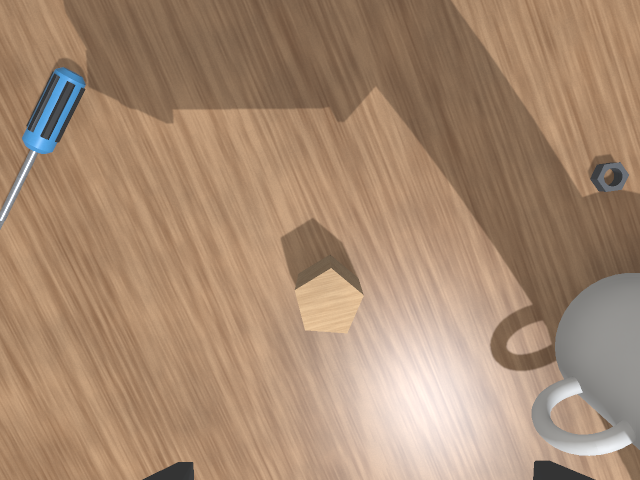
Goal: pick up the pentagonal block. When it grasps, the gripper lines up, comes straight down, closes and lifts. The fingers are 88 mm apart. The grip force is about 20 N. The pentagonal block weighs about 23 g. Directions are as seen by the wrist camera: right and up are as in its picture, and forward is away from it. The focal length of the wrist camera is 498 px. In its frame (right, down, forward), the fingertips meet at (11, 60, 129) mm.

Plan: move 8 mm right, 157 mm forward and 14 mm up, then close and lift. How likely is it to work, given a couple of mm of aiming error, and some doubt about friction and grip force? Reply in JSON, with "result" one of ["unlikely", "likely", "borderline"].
{"result": "borderline"}
